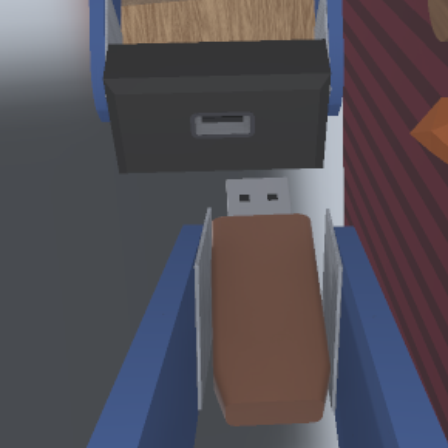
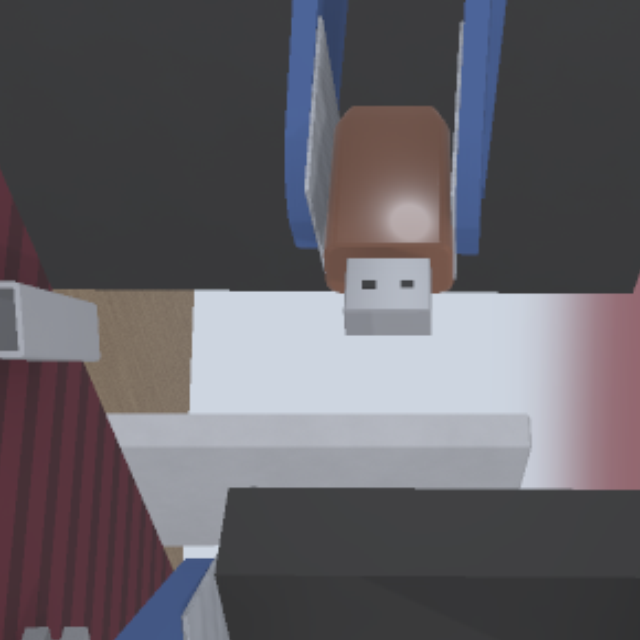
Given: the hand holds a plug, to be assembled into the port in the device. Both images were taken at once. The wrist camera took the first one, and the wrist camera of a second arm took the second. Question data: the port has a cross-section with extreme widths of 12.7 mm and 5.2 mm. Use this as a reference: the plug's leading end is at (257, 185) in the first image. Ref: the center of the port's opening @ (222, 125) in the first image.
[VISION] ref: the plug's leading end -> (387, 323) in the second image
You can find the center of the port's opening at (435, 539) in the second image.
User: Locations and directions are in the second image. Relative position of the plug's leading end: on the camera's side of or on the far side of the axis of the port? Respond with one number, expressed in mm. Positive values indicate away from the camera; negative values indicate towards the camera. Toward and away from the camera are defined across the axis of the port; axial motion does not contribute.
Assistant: -9.2
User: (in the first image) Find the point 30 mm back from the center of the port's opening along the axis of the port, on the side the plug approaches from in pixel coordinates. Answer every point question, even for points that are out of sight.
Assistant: (224, 216)
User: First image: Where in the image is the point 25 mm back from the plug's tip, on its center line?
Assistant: (264, 282)
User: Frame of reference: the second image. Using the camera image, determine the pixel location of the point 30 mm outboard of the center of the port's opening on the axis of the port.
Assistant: (436, 383)
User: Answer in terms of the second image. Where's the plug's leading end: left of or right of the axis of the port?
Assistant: Left
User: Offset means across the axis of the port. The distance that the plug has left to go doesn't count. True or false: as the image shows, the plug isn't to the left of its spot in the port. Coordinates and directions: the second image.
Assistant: False
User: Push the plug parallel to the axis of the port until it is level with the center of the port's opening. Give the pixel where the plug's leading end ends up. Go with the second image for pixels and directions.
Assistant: (379, 486)
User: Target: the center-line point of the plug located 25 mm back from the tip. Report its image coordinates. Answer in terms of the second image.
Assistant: (390, 218)
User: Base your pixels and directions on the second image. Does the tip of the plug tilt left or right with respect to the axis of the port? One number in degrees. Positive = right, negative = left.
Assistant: 1
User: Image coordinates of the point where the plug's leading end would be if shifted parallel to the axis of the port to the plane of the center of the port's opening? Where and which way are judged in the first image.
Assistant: (251, 90)
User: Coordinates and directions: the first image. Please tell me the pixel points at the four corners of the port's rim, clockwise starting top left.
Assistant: (194, 116), (250, 115), (250, 133), (195, 134)
